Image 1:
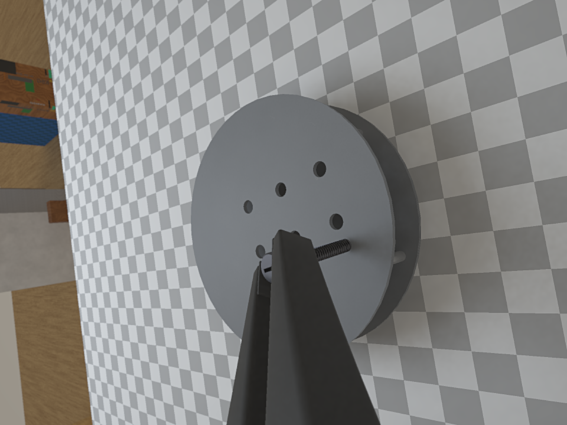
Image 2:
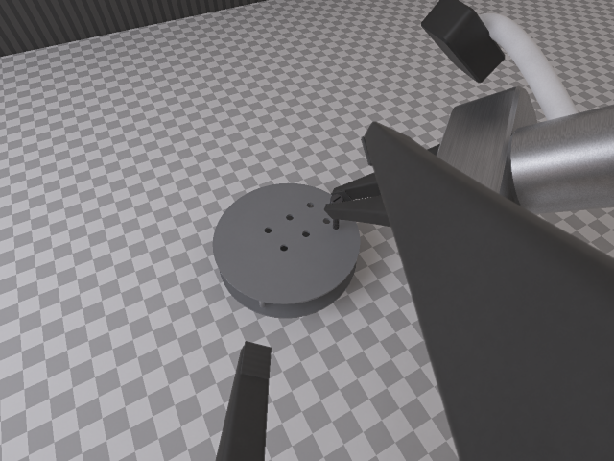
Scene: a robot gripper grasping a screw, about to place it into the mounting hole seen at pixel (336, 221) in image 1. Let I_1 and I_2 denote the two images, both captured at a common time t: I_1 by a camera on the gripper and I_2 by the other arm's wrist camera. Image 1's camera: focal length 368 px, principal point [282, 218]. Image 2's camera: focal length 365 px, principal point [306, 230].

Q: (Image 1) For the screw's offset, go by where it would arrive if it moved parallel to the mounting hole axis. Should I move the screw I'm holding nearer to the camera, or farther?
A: I should move it farther.

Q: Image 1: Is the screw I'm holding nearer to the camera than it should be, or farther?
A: It's nearer than it should be.

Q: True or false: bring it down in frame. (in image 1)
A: False

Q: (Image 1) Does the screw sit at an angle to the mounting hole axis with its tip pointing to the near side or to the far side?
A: Near side

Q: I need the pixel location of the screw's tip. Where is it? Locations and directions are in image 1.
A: [346, 245]

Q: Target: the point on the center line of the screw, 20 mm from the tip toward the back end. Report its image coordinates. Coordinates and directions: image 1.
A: [316, 254]

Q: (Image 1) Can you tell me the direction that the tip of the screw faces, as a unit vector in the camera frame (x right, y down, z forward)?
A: [0.71, -0.13, 0.69]

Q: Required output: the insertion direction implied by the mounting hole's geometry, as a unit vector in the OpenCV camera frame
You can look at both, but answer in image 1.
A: [0.66, -0.05, 0.75]

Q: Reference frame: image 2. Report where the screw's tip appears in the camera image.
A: [335, 227]

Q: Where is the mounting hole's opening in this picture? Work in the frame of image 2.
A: [326, 220]

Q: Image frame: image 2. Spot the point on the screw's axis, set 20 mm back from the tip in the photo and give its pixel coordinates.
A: [336, 215]

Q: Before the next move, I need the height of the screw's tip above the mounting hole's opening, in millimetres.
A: 0.5 mm

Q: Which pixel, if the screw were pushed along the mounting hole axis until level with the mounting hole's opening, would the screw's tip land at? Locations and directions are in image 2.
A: [335, 227]

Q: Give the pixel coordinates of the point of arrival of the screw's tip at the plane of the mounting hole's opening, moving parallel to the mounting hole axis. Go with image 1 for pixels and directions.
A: [346, 245]

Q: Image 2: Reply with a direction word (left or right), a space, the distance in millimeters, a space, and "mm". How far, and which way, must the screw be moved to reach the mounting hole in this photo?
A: left 8.9 mm

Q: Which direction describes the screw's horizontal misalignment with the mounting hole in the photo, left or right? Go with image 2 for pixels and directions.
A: Right

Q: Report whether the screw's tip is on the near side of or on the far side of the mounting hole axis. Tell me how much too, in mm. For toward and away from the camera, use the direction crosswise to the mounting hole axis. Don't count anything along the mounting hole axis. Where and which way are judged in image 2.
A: Near side, 6.9 mm

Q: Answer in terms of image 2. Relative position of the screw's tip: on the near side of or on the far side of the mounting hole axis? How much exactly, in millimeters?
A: Near side, 6.9 mm
